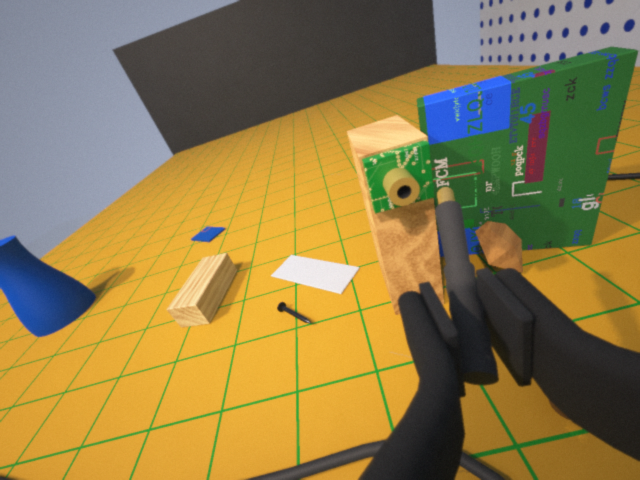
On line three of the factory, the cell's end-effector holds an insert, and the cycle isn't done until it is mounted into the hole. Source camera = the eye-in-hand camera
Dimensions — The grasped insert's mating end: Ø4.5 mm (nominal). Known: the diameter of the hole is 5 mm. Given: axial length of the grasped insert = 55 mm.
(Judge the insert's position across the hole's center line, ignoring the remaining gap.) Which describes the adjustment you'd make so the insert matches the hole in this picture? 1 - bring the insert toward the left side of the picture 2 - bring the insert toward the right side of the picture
1

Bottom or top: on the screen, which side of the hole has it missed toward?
top

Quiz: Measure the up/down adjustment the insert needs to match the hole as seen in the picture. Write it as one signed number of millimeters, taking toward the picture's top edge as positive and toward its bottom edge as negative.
-4.1 mm

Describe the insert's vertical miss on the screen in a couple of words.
Too far up

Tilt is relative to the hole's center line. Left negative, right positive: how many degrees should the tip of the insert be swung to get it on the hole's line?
-12°

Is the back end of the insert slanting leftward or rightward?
It slants leftward.

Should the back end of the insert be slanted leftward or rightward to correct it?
It should be slanted rightward.

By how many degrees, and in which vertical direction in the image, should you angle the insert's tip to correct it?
13° down

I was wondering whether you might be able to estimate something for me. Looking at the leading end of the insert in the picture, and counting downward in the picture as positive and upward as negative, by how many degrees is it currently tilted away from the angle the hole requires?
-13°
